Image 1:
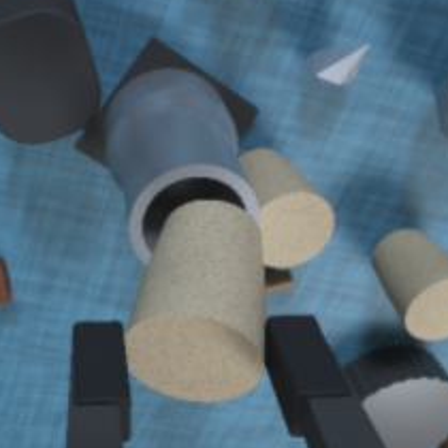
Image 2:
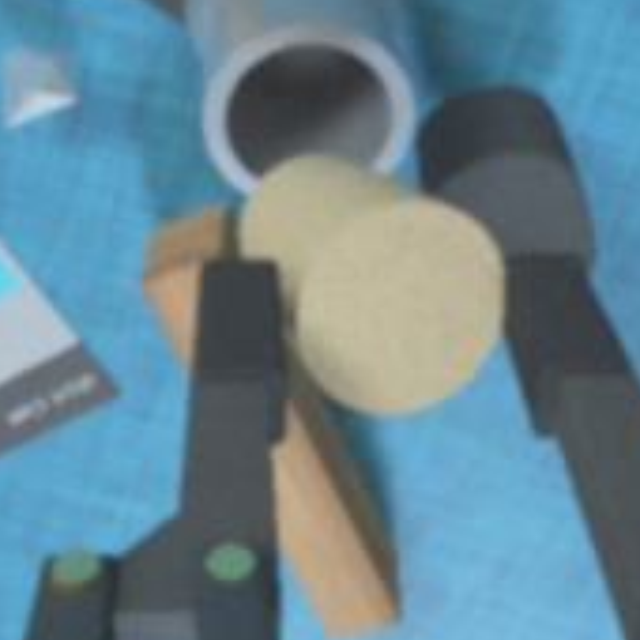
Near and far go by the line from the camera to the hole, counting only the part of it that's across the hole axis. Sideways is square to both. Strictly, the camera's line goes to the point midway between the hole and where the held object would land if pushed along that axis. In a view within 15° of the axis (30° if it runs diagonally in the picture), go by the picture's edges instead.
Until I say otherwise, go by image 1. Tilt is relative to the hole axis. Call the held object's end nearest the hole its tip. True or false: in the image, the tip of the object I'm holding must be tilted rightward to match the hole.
False

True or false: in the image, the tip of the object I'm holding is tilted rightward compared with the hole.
True

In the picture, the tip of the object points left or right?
right

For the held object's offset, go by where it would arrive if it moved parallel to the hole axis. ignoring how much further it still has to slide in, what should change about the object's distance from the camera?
make it farther

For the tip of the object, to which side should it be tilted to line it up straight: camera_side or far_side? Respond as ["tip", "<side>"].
["tip", "far_side"]

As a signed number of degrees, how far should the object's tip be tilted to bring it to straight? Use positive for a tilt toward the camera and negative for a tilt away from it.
-9°

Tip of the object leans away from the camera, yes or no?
No

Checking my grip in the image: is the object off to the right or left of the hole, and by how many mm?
Right, 3.3 mm
